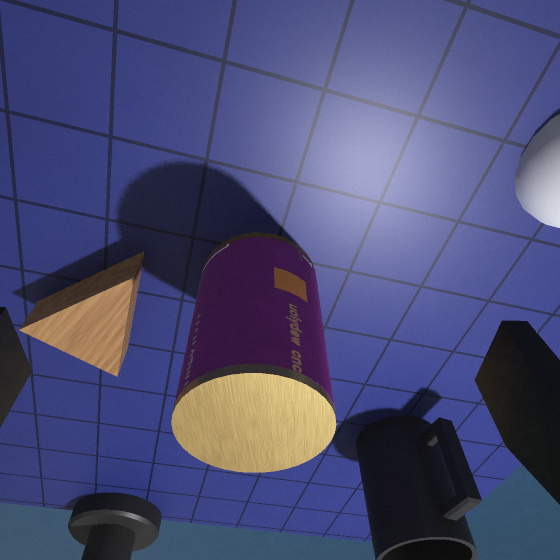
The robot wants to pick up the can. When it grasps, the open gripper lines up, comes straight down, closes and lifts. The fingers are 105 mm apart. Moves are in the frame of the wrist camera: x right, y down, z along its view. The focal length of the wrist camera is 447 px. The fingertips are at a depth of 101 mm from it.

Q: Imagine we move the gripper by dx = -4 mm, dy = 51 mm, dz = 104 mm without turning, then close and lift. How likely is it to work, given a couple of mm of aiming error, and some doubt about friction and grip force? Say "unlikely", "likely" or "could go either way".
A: could go either way

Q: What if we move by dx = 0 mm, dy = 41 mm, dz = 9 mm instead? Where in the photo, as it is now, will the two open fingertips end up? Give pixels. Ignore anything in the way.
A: (42, 506) and (470, 510)

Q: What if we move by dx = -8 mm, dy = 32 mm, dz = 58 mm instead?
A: (93, 410) and (390, 415)
